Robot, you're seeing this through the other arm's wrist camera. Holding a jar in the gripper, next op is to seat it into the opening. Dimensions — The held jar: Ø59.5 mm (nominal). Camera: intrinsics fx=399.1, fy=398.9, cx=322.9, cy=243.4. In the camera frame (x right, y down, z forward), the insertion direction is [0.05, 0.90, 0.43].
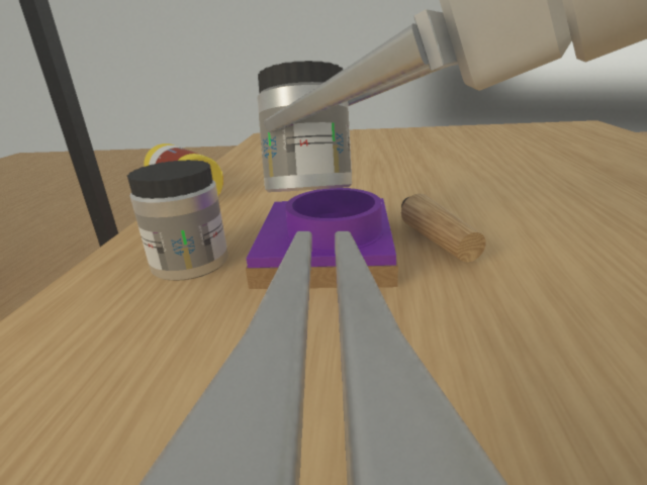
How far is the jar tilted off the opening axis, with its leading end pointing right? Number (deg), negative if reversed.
0
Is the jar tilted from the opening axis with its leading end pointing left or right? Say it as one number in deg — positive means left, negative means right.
0
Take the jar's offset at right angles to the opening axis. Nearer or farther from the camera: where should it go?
farther
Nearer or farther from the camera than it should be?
nearer
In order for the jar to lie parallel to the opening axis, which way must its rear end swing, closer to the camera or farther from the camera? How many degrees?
closer, 17 degrees
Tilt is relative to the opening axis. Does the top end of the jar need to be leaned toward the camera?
Yes
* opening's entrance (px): [333, 202]
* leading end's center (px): [308, 189]
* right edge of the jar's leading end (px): [349, 187]
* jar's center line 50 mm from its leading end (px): [303, 114]
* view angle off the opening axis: 70 degrees
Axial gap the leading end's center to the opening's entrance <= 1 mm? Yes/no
no
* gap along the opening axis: 15 mm
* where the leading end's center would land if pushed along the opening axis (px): [310, 210]
